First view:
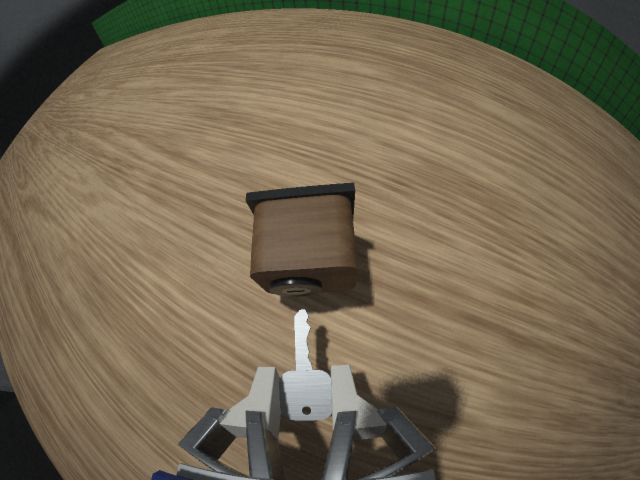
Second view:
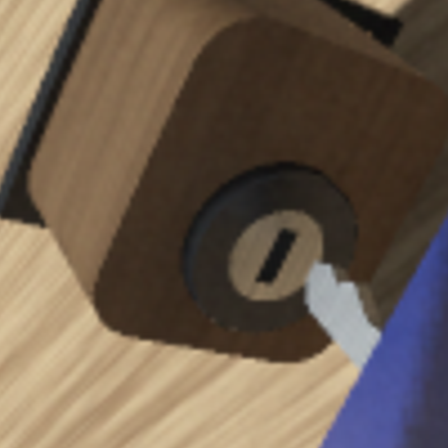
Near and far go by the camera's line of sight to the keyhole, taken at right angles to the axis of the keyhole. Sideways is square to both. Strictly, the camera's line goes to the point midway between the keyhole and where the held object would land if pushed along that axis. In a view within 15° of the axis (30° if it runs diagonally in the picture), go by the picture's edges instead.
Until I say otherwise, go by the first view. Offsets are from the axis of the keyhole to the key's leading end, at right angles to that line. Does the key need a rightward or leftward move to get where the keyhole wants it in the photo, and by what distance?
Leftward, 3 mm
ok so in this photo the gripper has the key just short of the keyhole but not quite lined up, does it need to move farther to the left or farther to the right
farther to the left
